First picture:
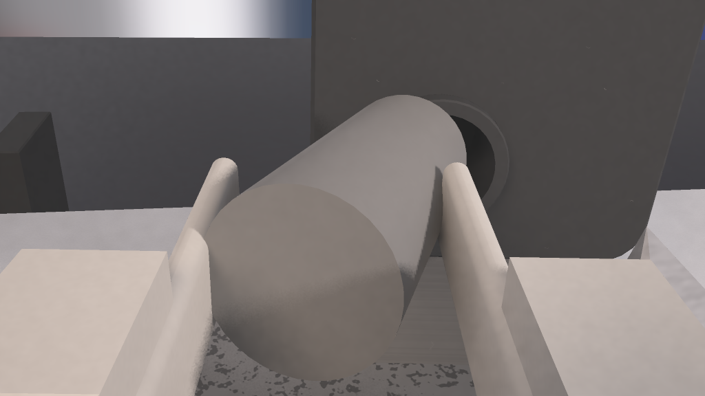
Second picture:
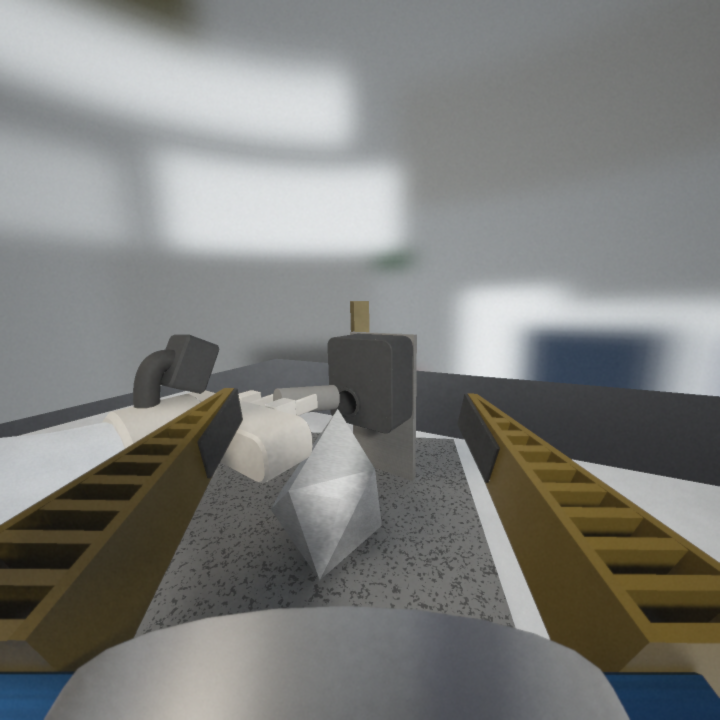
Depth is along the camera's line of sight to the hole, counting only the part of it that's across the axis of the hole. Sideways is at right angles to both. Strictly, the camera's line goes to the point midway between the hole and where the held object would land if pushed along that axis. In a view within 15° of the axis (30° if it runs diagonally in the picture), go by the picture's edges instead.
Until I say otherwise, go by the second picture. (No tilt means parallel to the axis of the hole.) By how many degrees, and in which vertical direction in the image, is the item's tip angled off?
14° down

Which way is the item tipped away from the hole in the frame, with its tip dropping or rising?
dropping

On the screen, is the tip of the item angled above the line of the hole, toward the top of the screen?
No

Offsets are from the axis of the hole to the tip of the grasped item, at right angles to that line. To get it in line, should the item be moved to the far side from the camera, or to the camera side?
To the camera side, 5 mm.

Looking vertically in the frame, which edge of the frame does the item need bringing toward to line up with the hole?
The bottom edge

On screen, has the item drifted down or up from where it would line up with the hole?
Up

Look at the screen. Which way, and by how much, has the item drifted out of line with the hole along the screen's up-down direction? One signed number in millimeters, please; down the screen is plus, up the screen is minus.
-11 mm

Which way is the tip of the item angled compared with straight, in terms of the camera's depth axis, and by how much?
Toward the camera, 12°

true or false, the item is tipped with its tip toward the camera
true
